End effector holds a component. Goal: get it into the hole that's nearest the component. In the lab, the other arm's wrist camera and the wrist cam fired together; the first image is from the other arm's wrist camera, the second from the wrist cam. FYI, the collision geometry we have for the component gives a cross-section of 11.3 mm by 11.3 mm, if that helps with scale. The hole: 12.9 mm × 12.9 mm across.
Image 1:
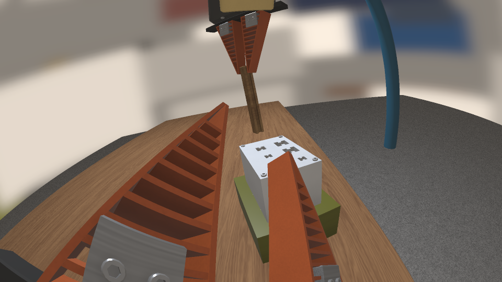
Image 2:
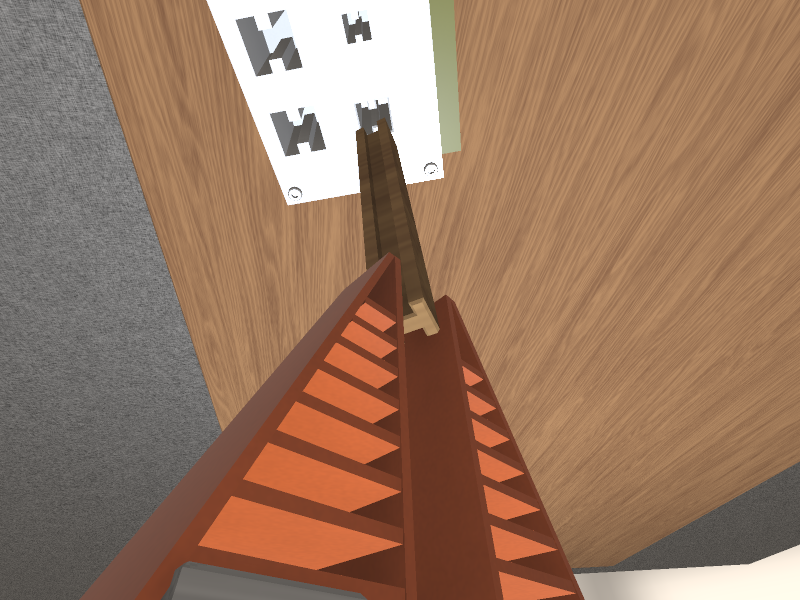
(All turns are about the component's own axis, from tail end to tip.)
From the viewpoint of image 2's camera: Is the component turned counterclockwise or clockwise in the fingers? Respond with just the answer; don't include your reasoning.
Clockwise
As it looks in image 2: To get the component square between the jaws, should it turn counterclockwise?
Yes
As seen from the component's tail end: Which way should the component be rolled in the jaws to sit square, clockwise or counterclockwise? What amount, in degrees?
Counterclockwise, 23.7 degrees
